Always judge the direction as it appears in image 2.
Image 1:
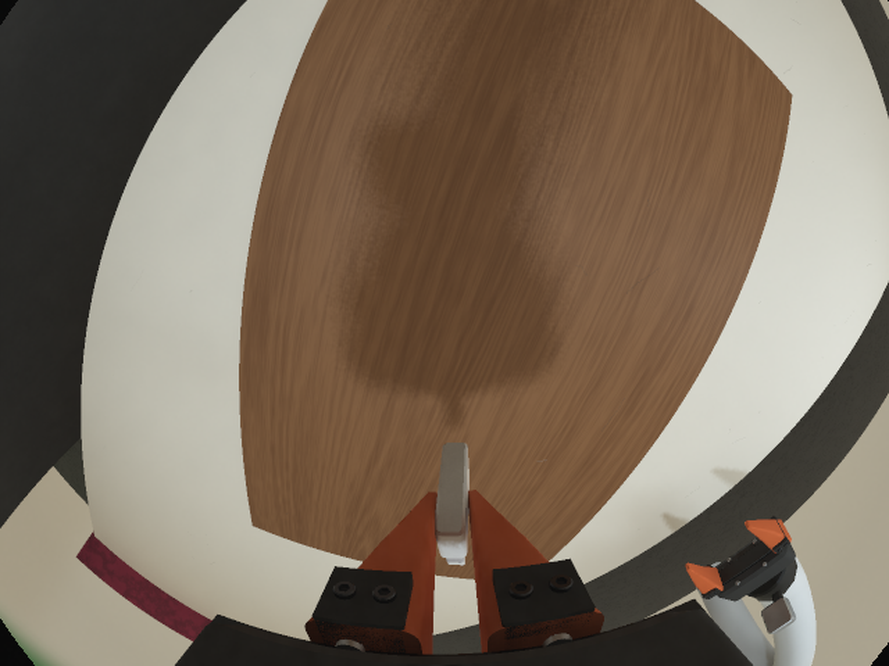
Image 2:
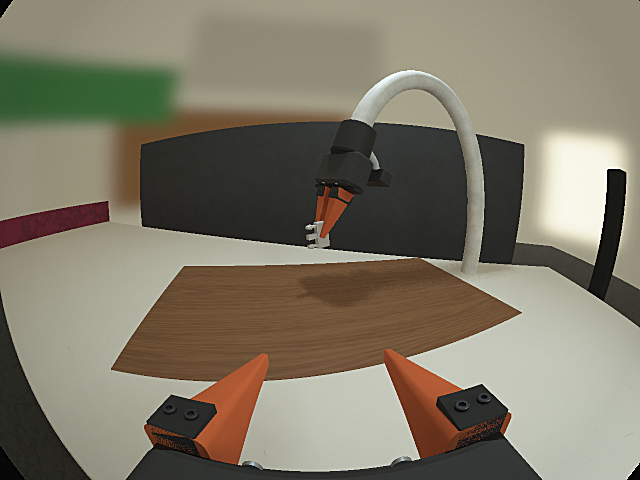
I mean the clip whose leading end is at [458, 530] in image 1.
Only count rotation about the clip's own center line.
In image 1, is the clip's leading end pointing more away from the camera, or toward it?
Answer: away

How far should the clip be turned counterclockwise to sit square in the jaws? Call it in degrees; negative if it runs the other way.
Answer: -4.7
